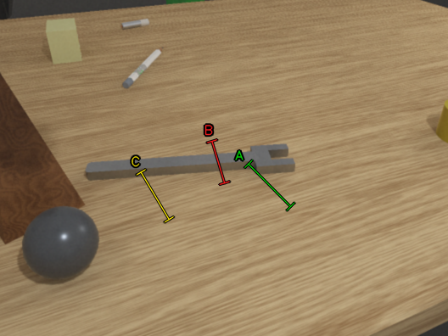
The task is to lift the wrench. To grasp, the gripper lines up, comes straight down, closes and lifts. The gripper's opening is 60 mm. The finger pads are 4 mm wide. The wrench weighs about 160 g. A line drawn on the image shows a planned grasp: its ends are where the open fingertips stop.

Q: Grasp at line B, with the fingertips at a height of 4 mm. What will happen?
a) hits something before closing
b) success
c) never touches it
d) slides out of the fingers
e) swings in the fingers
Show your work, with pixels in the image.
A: Open fingertips: [211, 141] and [224, 183]
Way in: clear.
The fingers overlap it by 4 mm from their tips.
Width at the pads: 13 mm
Once gripped, the pads press on it head-on.
Weight: about 160 g
Center of mass: [201, 163], 14 mm horizontally from the middle of where it's gripped
The pads can hold that.
Answer: b
